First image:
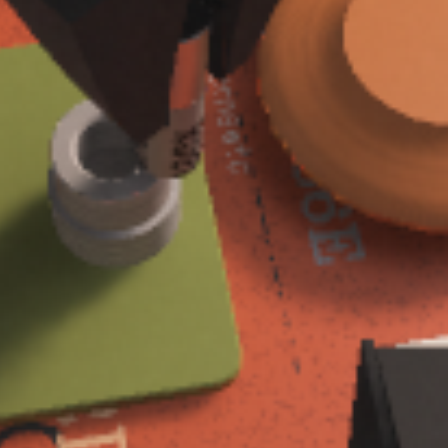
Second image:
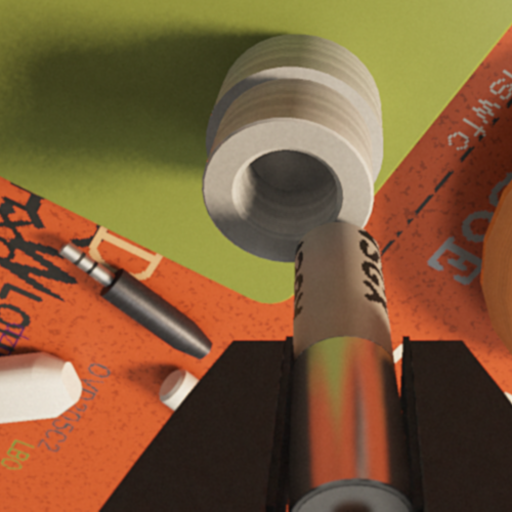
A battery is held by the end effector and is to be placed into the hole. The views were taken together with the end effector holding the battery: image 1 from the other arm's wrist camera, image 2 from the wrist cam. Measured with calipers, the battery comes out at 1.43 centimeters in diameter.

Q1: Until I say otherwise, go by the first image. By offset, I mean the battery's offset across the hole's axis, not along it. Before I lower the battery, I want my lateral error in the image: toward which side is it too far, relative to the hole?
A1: The right.
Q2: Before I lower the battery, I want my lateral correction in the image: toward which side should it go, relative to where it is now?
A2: The left.
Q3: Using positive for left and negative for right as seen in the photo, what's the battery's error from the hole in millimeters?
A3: -13.1 mm
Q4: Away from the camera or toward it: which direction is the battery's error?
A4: Toward the camera.
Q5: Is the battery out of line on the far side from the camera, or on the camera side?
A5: On the camera side, 3.6 mm.
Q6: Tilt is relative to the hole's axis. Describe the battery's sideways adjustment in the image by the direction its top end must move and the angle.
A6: Left, 2°
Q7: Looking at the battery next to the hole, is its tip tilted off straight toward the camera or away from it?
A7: Its tip is tilted off toward the camera.
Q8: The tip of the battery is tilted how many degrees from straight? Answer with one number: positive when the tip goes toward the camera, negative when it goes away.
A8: +3°
